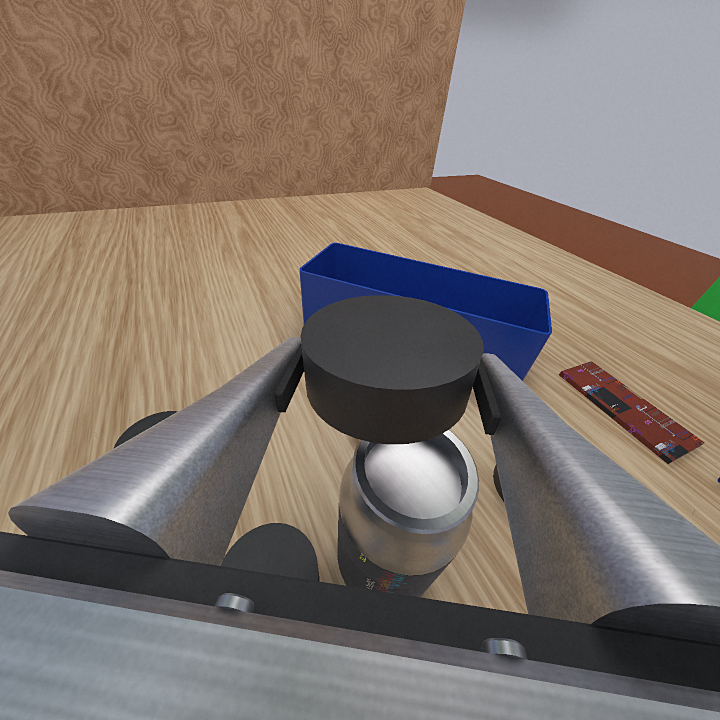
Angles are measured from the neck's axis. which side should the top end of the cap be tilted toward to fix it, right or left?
right
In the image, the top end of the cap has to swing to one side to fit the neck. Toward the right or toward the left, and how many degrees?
Toward the right, 4°
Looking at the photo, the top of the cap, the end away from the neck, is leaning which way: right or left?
left
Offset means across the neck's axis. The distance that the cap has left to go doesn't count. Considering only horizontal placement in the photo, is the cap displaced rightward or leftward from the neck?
It's displaced leftward.
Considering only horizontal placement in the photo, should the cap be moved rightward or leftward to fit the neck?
It should be moved rightward.
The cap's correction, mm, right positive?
18.5 mm
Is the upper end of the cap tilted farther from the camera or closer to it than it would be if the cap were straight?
farther
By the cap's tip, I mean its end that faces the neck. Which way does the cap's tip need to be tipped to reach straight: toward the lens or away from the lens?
Away from the lens, by 6°.
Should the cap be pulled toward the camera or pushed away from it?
pulled
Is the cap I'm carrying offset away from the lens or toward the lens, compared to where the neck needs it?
It's offset away from the lens.
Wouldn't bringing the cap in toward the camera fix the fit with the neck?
Yes
